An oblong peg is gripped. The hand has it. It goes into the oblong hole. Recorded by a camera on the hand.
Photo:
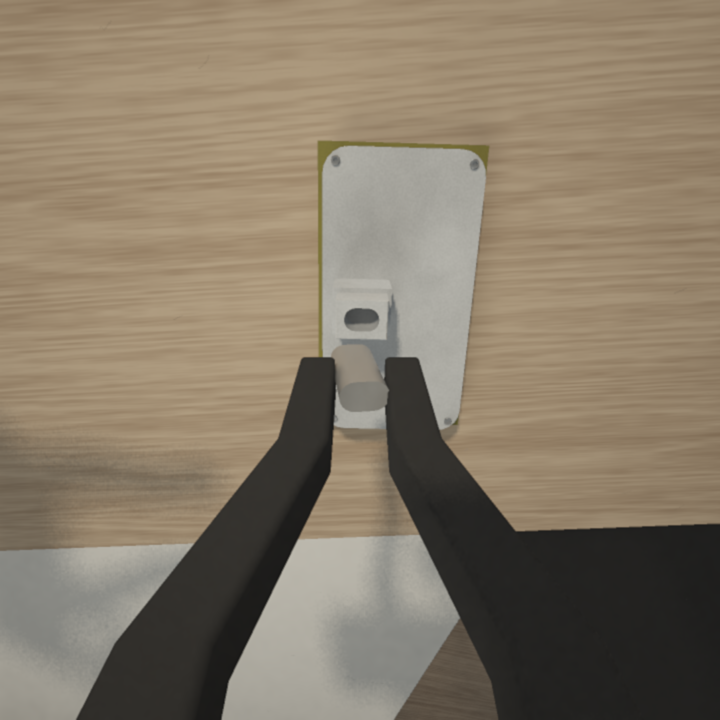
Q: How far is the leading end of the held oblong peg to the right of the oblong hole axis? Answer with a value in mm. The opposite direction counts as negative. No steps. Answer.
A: -3

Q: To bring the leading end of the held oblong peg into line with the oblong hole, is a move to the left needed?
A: no

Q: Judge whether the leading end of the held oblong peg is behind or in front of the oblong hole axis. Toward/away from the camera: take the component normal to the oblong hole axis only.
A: behind

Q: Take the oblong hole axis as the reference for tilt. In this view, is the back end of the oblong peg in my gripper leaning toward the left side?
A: No

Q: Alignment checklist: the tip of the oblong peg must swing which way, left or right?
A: right

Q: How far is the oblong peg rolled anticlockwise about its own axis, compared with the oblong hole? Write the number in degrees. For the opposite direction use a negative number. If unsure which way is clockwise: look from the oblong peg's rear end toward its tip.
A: 2
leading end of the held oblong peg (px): [351, 357]
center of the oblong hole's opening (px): [361, 320]
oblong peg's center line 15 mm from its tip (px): [357, 375]
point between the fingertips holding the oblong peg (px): [360, 376]
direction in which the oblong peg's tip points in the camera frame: [-0.13, -0.35, 0.93]
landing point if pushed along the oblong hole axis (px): [353, 321]
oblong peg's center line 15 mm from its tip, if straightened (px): [350, 375]
